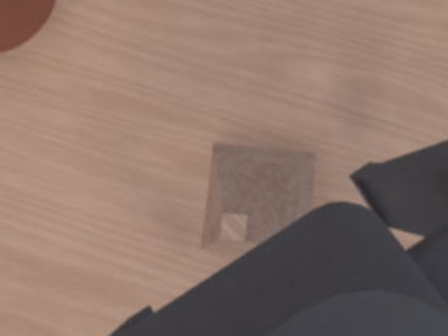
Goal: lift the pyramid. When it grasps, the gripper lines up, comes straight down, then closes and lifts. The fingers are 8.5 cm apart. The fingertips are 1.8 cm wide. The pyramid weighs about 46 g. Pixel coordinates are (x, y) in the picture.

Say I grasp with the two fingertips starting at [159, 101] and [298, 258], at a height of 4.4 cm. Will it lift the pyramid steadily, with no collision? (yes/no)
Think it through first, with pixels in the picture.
Way in: clear.
The fingers overlap it by 2.8 cm from their tips.
Width at the pads: 3.5 cm
Once gripped, the pads press on it about 25° from head-on.
Weight: about 46 g
Center of mass: [253, 206], 0.3 cm horizontally from the middle of where it's gripped
The pads can hold that.
Answer: yes
